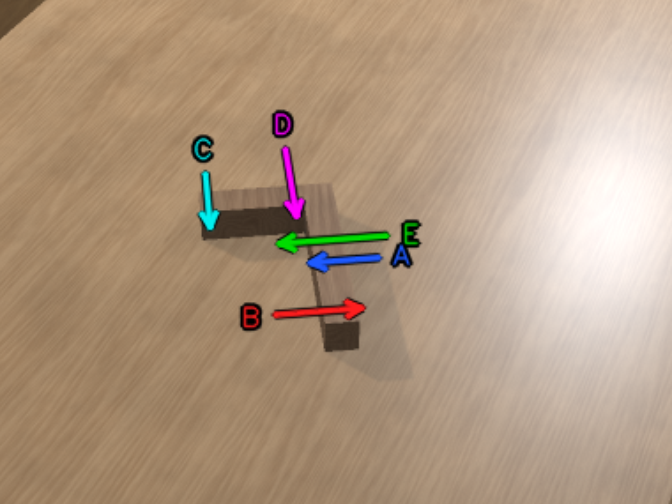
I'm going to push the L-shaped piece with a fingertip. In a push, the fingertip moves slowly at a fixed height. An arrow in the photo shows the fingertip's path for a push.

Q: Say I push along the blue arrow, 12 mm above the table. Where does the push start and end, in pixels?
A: From [378, 257] to [310, 262]

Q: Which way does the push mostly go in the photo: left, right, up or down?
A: left

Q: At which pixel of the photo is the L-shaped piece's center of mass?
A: [301, 245]

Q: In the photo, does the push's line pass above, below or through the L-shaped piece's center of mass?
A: Below it

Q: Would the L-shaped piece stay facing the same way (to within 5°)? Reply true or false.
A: false
